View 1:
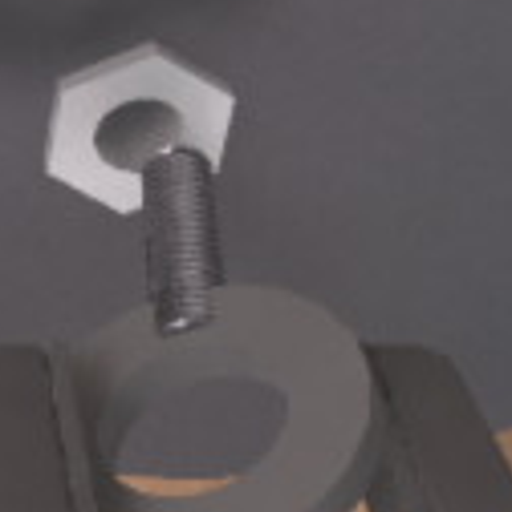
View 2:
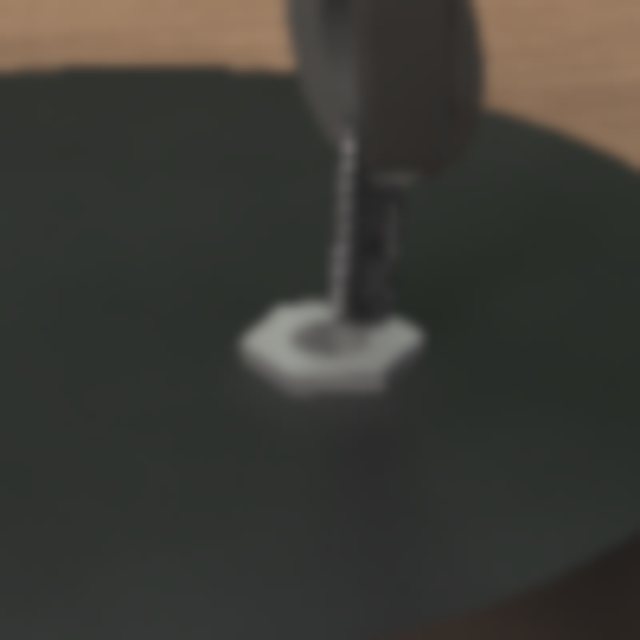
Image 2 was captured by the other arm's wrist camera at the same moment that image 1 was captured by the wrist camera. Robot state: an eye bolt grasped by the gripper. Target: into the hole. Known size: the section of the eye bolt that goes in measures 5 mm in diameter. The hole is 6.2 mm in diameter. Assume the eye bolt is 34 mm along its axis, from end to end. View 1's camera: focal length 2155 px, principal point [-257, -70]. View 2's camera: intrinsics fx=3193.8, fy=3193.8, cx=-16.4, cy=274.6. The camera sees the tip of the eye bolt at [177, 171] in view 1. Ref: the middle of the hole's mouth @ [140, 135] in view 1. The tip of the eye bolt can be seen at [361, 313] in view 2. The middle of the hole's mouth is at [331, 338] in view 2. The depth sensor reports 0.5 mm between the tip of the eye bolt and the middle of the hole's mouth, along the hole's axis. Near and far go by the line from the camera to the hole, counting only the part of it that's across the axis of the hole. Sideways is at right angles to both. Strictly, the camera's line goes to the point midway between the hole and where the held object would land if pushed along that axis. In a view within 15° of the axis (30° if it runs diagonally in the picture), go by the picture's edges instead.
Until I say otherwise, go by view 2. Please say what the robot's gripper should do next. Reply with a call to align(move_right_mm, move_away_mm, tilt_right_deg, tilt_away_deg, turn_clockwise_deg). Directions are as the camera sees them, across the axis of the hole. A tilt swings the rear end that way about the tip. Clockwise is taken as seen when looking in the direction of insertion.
align(-2.3, -3.0, -4, 8, 0)

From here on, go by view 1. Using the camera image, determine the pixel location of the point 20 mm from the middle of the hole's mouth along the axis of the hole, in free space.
[207, 338]

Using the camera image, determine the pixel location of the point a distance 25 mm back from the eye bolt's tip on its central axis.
[202, 452]

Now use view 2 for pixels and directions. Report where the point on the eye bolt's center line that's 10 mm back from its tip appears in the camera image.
[370, 199]

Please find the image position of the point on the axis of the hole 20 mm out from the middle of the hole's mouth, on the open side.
[326, 86]

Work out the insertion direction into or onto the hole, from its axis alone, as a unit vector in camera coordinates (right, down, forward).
[0.06, 0.90, 0.42]

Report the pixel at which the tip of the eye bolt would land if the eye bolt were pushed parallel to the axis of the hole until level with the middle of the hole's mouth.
[362, 319]

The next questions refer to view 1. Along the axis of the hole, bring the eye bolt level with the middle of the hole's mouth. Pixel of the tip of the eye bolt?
[175, 166]
